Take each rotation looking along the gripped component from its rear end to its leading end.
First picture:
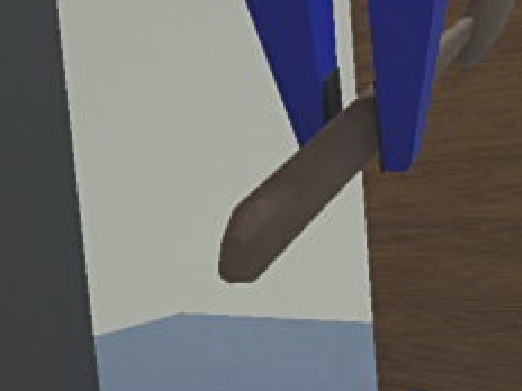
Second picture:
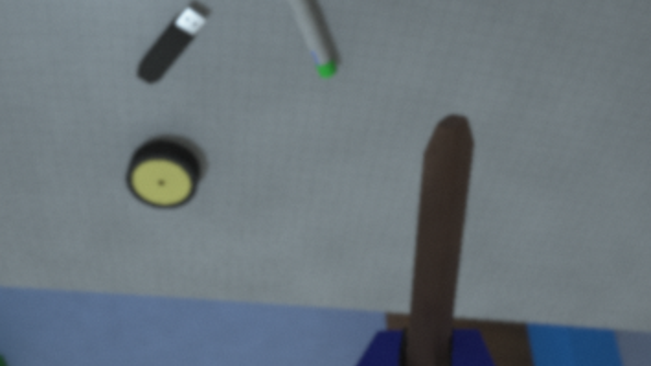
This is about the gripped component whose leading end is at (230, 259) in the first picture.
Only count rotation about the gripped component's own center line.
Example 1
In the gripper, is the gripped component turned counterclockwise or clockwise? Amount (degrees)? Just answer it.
Counterclockwise, 17 deg
